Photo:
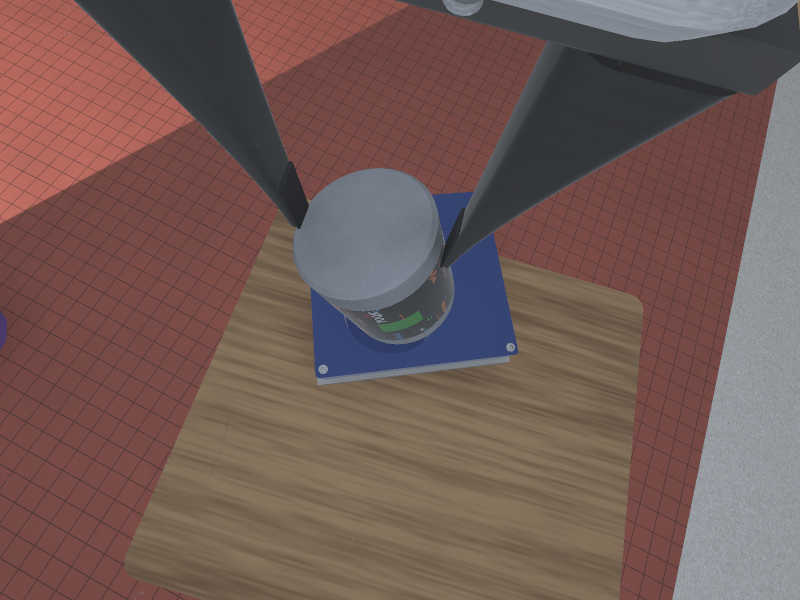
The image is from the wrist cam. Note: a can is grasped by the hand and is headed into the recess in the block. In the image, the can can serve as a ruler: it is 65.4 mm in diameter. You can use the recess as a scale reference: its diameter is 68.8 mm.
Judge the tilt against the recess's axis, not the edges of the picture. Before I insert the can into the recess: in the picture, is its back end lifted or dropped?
Lifted

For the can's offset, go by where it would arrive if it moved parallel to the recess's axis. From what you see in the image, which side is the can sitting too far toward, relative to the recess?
The right

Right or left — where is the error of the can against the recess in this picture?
Right

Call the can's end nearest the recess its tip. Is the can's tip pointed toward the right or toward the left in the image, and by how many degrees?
Toward the right, 18°

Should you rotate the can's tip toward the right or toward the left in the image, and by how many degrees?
Toward the left, 18°
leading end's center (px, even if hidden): [401, 293]
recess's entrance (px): [391, 305]
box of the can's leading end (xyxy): [355, 250, 451, 341]
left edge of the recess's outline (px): [342, 304]
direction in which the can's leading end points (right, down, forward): [0.24, 0.37, 0.90]
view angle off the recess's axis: 14 degrees

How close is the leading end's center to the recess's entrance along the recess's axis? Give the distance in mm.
Hard to tell from nearly end-on: roughly 20 to 45 mm. A side view would help.
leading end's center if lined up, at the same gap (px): [393, 292]
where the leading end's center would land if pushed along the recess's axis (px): [398, 306]
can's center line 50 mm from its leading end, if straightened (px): [409, 264]
